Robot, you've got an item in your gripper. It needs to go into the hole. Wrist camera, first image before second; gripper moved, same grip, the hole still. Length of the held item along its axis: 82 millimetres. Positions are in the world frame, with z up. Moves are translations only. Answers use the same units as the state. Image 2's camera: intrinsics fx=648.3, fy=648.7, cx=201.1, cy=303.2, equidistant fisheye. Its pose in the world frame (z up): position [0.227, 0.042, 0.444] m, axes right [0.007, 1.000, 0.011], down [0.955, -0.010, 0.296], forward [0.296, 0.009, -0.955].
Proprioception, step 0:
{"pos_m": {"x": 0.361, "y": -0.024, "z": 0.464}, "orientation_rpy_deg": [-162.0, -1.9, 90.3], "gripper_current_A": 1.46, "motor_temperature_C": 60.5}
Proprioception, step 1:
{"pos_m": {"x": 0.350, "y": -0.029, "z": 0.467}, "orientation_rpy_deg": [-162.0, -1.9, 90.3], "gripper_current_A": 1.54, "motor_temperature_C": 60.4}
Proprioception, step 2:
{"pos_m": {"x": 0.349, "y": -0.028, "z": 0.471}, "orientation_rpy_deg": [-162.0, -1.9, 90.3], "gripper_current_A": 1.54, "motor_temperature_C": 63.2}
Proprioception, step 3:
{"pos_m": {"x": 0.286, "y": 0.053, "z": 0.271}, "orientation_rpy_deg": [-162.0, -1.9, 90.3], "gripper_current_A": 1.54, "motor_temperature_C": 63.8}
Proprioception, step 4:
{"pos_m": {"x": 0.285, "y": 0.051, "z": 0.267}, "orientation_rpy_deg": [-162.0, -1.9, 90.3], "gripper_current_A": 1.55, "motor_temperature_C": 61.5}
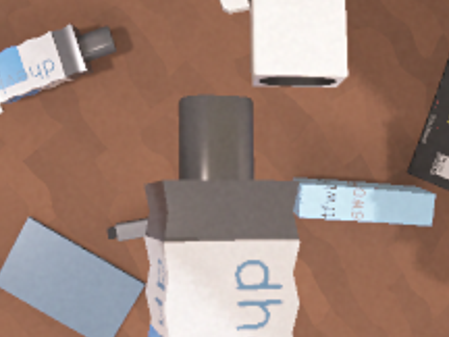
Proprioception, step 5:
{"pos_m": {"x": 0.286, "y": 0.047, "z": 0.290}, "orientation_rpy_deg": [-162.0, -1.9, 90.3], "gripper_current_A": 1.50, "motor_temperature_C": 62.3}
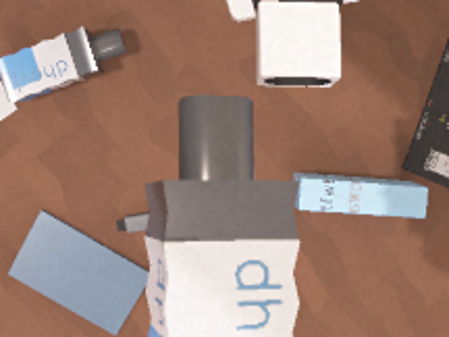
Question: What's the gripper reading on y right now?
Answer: 0.047
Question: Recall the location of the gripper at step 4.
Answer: {"x": 0.285, "y": 0.051, "z": 0.267}
